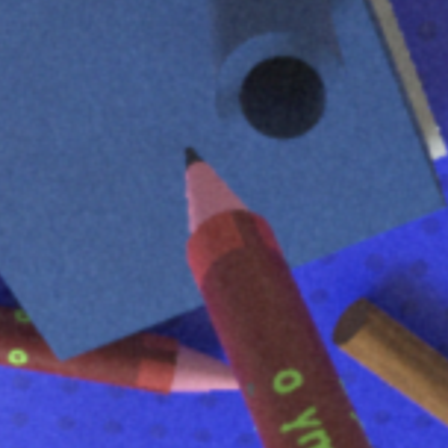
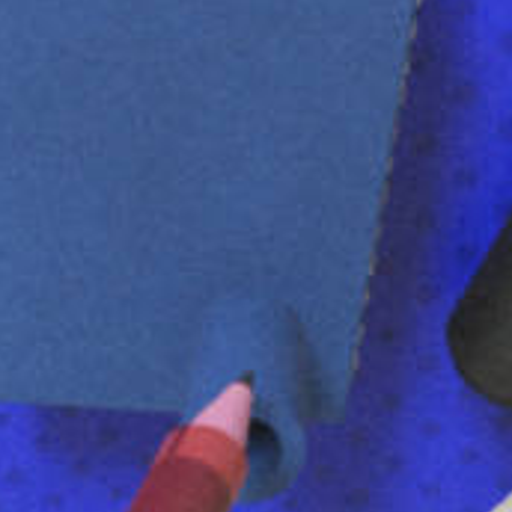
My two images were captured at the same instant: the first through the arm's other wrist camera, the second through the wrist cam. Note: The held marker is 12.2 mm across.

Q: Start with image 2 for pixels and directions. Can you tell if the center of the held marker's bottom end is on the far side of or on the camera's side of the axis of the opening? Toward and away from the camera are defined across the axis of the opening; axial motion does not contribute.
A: Camera's side
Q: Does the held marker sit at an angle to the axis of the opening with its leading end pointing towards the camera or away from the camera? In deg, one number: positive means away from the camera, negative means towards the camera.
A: -7
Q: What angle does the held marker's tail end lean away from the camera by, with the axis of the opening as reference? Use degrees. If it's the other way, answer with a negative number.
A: 7
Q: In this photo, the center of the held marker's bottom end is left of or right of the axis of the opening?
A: Right
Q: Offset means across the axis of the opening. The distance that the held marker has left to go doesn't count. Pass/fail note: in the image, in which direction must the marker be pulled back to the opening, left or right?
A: Left
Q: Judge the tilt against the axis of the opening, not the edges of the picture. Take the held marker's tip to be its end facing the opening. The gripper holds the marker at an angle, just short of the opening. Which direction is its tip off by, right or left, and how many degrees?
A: Right, 15 degrees
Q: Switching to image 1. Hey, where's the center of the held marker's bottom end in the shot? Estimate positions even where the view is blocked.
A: [188, 150]
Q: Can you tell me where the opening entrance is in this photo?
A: [283, 98]
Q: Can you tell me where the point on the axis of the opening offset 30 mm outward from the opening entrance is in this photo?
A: [300, 201]
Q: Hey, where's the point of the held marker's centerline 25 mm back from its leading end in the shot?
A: [237, 263]
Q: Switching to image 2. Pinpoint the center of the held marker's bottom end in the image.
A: [250, 373]
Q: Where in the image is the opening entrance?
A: [240, 451]
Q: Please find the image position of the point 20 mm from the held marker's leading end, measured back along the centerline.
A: [208, 454]
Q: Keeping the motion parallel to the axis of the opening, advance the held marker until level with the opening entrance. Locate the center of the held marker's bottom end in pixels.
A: [250, 363]
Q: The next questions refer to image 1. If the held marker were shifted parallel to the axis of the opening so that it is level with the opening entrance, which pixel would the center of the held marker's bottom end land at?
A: [188, 139]
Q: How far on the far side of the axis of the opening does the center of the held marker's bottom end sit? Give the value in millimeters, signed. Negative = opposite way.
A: 5.0
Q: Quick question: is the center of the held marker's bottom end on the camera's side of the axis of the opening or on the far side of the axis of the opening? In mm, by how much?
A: 5.0 mm to the far side
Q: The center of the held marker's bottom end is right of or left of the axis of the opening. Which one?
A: Left
